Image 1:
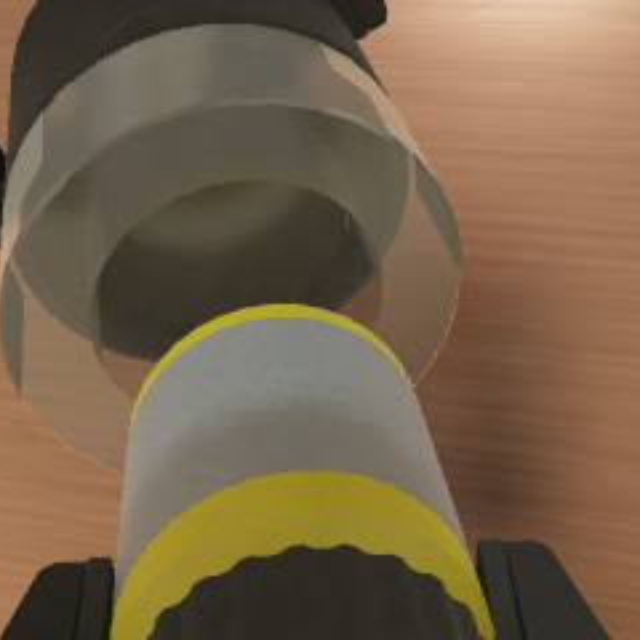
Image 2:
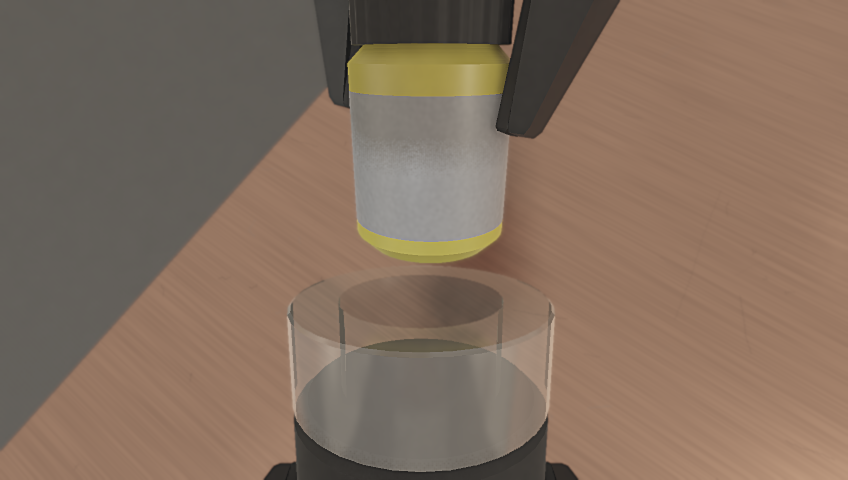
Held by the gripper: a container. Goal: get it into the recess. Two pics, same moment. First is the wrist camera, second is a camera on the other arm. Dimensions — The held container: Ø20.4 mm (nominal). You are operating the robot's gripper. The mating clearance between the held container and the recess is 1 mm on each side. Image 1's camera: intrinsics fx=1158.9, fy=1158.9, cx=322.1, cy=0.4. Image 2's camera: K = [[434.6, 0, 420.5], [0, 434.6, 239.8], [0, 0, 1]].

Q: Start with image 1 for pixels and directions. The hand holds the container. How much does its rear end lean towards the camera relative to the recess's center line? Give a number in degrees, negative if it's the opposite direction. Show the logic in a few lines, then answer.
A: If it were straight, the container would be seen about 44° from end-on
It's seen about 33° from end-on
Its rear end leans 44 - 33 = 11° nearer to the camera, so its leading end points further from the camera
Final answer: 11

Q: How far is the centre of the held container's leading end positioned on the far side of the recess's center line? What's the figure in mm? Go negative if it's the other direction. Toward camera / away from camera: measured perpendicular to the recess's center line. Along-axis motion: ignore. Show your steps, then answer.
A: Image 1: leading end at (274, 421), recess at (240, 307)
Image 2: leading end at (429, 238), recess at (420, 296)
Let g be the gap along the axis, d the offset away from image 1's camera, and s the offset to the right in image 1
s ≈ 0.4 mm
In image 1 it looks 8.3 mm out along the axis: 0.62 g + 0.78 d = 8.3
In image 2 it looks 8.4 mm out along the axis: 0.95 g + 0.3 d + 0.11 s = 8.4
Solving: g = 7.3 mm, d = 4.9 mm
Final answer: 4.9

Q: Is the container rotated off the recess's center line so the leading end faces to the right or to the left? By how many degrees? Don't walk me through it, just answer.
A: 4° right
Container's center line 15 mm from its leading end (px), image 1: (291, 565)
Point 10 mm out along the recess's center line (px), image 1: (262, 399)
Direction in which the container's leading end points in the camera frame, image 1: [-0.11, -0.22, 0.97]
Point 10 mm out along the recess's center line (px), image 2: (420, 225)
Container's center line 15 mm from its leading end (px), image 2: (430, 133)
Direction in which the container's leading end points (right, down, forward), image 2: [0.00, 0.92, 0.39]
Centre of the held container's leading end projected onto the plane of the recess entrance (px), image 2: (429, 286)
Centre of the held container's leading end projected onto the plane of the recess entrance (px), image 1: (257, 354)

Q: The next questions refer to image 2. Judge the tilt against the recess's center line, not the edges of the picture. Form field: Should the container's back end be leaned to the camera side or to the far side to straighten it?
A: The back end should be leaned 12° to the far side.

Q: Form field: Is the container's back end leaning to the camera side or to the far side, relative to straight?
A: The back end leans 12° to the camera side.

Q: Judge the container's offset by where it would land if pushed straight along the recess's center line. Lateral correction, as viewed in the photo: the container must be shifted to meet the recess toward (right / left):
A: Left

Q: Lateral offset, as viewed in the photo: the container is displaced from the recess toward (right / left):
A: Right
